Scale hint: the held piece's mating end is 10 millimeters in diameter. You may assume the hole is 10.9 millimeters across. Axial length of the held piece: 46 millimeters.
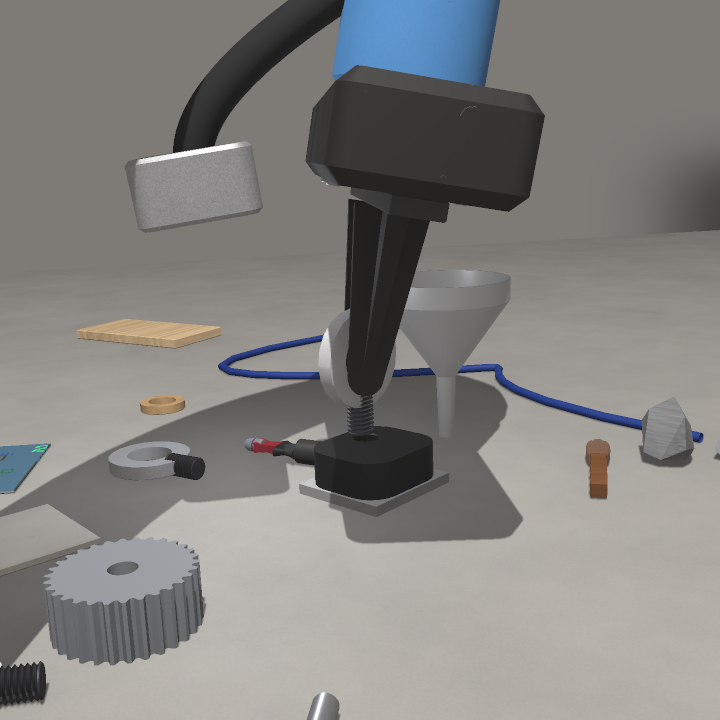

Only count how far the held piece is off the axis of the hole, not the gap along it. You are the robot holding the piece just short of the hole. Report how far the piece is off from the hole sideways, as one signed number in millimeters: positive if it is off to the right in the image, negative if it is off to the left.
-2.0 mm

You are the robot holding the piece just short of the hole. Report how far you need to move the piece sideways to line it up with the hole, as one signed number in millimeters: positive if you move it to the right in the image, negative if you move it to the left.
+2.0 mm

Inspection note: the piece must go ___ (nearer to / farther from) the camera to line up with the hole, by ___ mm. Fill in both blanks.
Farther from, 45.9 mm

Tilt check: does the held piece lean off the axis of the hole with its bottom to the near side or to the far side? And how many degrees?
0°
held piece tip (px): (361, 432)
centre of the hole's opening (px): (366, 437)
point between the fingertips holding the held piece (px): (359, 386)
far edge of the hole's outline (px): (366, 433)
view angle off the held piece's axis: 73°
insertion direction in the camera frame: [0.04, 0.97, 0.22]
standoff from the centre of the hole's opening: 0.0167 m
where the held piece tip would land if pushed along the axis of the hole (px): (362, 475)
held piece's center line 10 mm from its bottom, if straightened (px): (360, 406)
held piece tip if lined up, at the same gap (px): (364, 399)
